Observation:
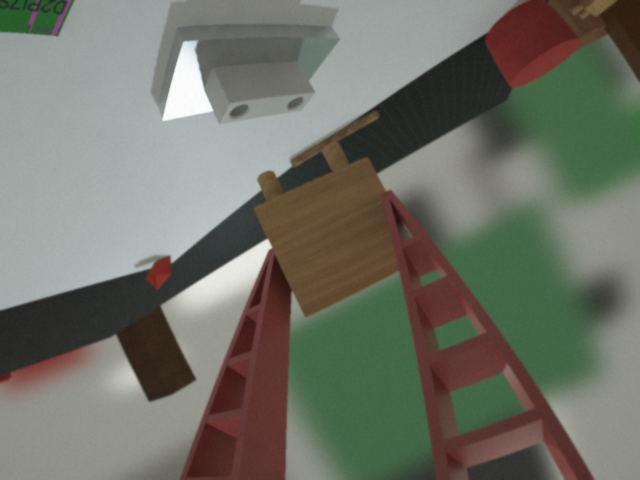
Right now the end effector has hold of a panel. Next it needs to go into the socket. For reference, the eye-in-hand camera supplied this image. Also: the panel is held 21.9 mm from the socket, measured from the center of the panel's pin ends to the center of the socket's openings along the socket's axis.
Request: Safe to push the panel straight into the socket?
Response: Not yet. Roll the panel 28.5° clockwise, as seen from its back end. Then guide it straight in.

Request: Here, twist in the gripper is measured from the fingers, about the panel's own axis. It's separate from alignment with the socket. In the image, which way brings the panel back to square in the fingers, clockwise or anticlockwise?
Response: anticlockwise

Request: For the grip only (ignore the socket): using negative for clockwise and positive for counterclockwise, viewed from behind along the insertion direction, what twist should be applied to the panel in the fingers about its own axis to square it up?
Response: 25.7°

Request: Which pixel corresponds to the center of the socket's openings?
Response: (269, 107)

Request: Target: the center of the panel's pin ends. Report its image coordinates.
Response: (297, 159)

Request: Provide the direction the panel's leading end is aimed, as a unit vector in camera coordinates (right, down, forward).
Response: [-0.44, -0.89, 0.11]

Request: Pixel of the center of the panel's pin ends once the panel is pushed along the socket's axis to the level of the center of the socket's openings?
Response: (269, 106)
